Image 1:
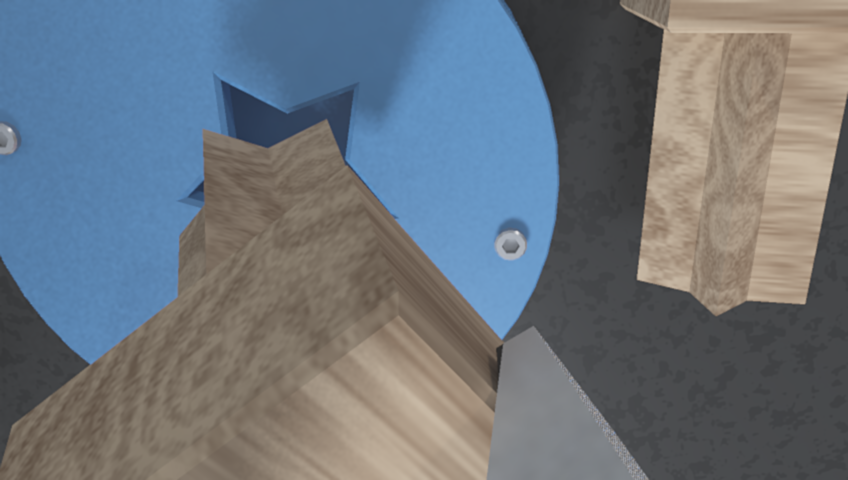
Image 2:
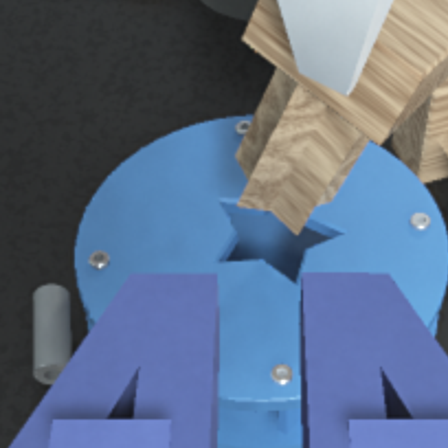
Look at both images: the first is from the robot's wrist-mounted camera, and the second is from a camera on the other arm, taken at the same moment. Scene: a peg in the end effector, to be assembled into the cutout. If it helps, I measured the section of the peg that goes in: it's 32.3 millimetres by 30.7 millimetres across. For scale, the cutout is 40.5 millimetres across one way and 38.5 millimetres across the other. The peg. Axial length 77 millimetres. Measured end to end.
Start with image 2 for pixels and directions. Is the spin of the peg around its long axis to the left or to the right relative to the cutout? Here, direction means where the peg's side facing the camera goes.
right
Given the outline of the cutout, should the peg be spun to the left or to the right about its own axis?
left
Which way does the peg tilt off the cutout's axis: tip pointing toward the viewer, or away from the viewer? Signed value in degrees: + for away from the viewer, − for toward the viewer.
1.4
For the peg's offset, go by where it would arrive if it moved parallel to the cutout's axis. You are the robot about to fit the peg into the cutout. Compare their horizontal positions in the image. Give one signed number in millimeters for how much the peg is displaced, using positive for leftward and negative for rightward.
-1 mm
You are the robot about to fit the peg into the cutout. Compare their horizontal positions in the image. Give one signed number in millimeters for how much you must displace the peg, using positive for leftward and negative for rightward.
+1 mm
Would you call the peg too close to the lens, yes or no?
No
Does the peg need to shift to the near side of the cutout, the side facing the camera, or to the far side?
near
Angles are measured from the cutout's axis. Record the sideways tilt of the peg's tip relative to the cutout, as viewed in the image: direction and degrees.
Left, 19.9°
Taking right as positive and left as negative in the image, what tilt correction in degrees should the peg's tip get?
19.9°
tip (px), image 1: (272, 198)
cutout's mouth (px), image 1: (286, 174)
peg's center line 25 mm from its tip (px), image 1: (287, 275)
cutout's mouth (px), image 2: (275, 230)
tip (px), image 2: (278, 190)
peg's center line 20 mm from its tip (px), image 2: (303, 145)
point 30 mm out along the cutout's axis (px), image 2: (275, 160)
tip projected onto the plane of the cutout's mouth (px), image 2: (278, 227)
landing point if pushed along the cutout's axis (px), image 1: (293, 171)
